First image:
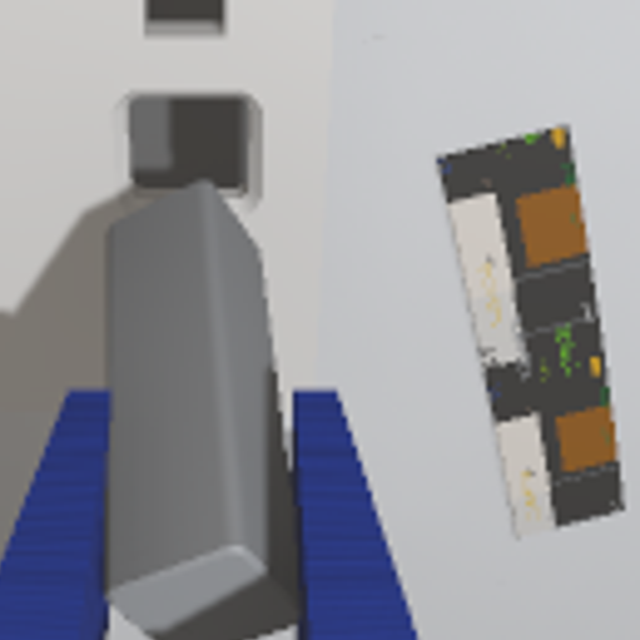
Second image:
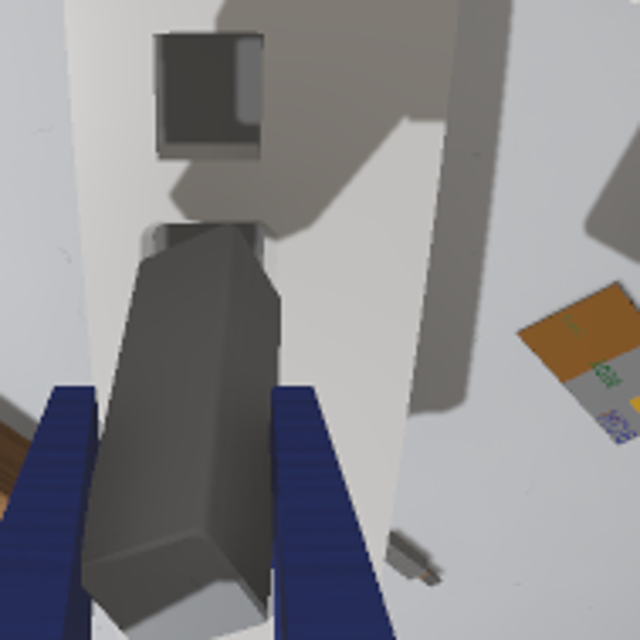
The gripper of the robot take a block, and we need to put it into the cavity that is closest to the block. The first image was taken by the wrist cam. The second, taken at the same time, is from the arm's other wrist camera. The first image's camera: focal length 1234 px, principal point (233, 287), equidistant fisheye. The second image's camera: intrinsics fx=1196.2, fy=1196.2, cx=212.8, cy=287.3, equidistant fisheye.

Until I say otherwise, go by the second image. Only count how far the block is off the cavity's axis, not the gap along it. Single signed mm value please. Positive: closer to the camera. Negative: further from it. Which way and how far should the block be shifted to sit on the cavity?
-7.2
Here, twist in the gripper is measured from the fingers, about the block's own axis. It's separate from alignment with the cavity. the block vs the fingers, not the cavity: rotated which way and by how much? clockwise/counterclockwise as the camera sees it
counterclockwise, 28°
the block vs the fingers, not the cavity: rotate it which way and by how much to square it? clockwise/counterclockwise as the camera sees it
clockwise, 28°
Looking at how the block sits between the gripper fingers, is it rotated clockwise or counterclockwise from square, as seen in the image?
Counterclockwise
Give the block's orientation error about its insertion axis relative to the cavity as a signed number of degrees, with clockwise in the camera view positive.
-29°
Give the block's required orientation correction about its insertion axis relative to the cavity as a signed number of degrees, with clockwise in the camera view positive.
29°
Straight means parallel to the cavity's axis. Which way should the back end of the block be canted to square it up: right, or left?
It should be canted right.
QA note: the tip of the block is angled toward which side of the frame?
Right
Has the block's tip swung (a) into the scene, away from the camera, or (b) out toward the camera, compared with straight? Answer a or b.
a
